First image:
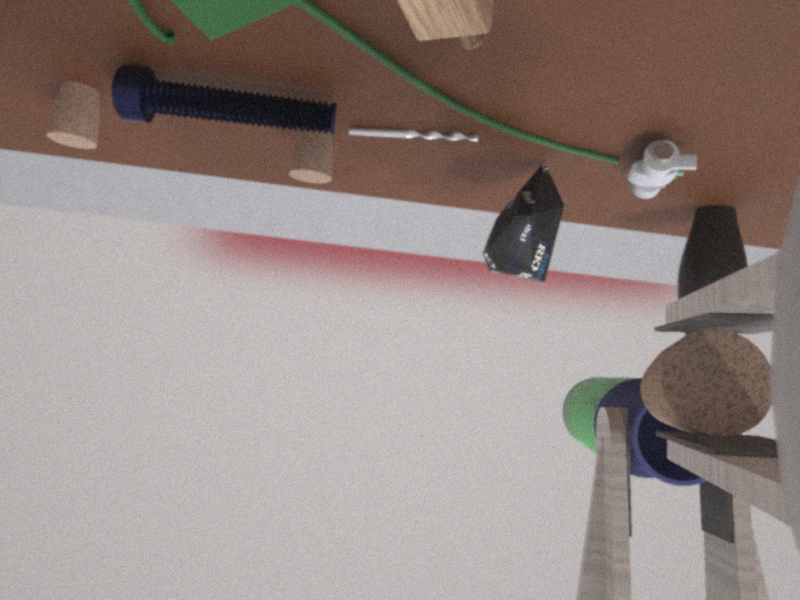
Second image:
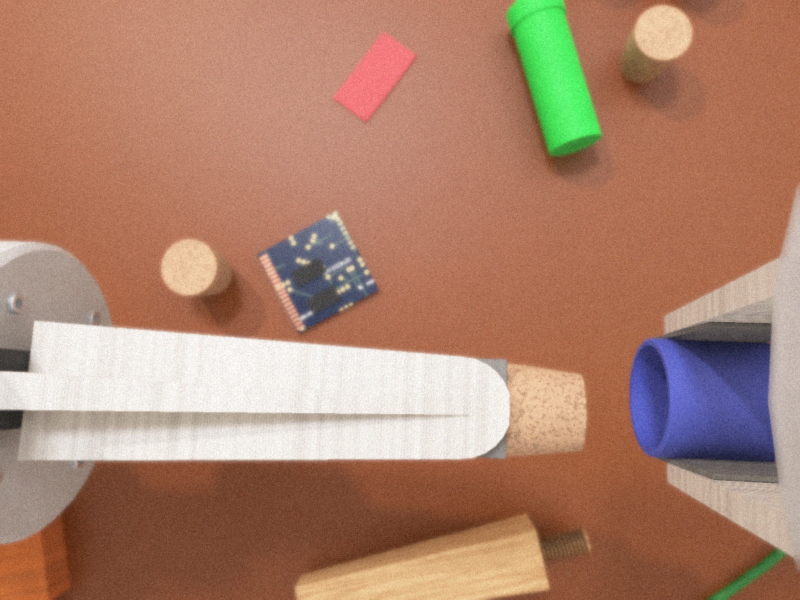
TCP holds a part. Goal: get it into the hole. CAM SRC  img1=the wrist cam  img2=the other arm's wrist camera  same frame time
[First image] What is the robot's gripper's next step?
Tilt the part's back end 5 degrees toward the bottom of the picture, pivoting on its leading end. Shift the part 12.2 mm toward the bottom of the picture and 6.3 mm further from the camera. Then guide it straight in.
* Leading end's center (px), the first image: (676, 390)
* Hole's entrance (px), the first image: (680, 438)
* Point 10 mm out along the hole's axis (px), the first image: (693, 442)
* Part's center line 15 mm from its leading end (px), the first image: (696, 386)
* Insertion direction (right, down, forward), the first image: [0.12, 0.12, 0.99]
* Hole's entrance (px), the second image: (648, 396)
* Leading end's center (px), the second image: (580, 412)
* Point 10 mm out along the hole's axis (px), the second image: (601, 395)
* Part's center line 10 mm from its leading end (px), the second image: (537, 410)
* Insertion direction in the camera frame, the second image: [1.00, 0.03, -0.04]
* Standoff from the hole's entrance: 11.4 mm
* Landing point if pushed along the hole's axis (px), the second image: (628, 414)
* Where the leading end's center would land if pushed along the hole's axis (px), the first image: (663, 389)

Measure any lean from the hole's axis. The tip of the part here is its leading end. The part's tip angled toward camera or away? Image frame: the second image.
toward

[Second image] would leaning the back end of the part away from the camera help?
no
